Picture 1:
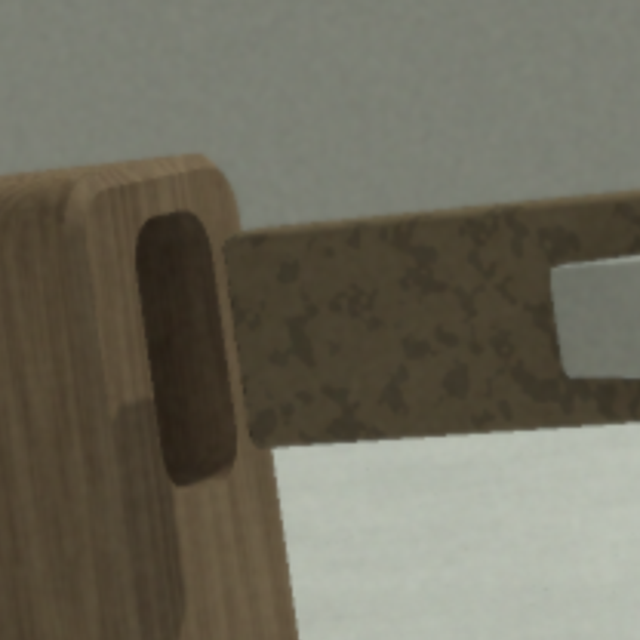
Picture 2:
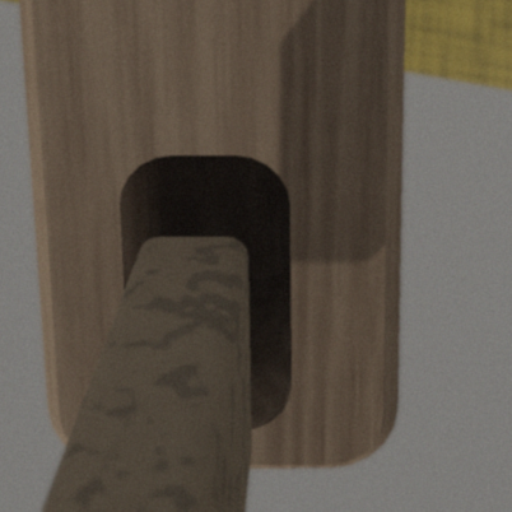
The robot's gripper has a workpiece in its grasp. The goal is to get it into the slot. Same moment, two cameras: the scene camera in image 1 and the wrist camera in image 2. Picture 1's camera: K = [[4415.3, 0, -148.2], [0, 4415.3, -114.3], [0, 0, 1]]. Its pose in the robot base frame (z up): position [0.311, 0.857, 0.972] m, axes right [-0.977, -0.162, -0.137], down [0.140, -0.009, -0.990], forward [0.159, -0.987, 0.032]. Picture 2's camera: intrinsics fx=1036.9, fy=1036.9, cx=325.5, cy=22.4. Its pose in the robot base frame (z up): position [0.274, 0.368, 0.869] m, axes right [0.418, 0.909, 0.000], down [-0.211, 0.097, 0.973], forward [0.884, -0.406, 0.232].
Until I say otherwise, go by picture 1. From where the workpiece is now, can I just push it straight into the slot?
Yes. It's lined up and straight, so guide it straight in.
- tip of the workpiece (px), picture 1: (256, 337)
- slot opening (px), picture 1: (186, 350)
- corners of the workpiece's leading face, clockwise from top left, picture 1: (221, 239), (262, 229), (291, 434), (251, 447)
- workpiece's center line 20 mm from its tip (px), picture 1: (401, 325)
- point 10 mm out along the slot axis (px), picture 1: (257, 344)
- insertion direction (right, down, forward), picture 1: [-0.82, 0.13, 0.56]
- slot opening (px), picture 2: (207, 297)
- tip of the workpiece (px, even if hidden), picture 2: (197, 352)
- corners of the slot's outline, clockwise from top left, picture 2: (117, 155), (289, 155), (292, 430), (130, 430)
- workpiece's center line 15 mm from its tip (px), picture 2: (178, 442)
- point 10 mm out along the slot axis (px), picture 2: (197, 344)
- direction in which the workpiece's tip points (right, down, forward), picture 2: [-0.01, -0.23, 0.97]
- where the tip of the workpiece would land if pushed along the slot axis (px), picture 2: (207, 304)
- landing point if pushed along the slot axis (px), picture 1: (186, 343)
